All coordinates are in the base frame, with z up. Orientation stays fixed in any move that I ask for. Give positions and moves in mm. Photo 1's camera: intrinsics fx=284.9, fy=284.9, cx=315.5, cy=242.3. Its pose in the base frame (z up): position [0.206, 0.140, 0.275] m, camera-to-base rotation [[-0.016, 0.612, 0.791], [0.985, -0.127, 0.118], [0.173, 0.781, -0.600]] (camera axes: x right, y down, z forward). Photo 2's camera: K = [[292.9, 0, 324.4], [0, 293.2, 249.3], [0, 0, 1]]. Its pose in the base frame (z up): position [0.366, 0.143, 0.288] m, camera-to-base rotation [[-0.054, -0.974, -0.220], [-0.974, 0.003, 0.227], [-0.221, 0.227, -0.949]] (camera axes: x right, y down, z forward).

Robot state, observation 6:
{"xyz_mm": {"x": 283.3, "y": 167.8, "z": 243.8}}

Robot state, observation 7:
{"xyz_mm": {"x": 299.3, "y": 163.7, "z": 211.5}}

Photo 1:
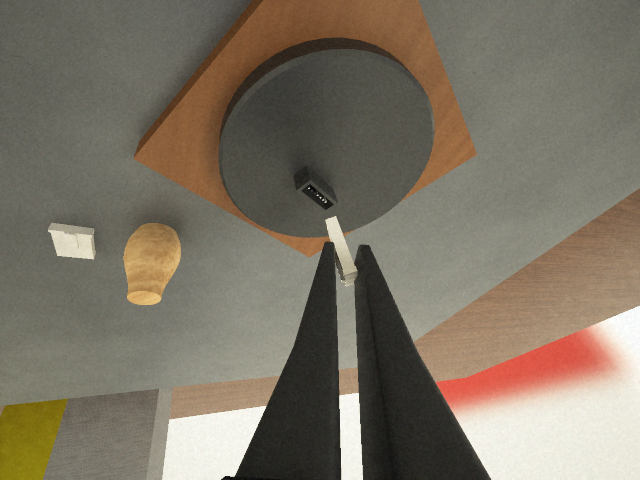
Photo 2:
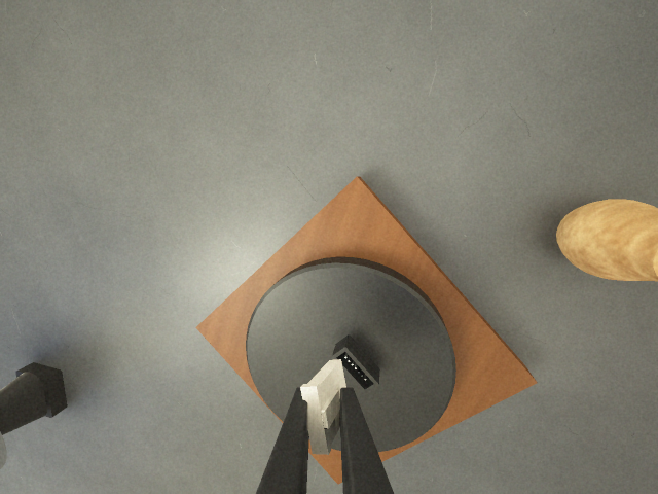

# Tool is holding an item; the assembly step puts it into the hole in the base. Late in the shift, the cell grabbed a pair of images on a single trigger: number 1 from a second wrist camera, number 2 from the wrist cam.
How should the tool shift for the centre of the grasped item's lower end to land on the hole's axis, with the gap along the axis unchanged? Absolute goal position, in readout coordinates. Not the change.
{"x": 295.2, "y": 160.1, "z": 211.5}
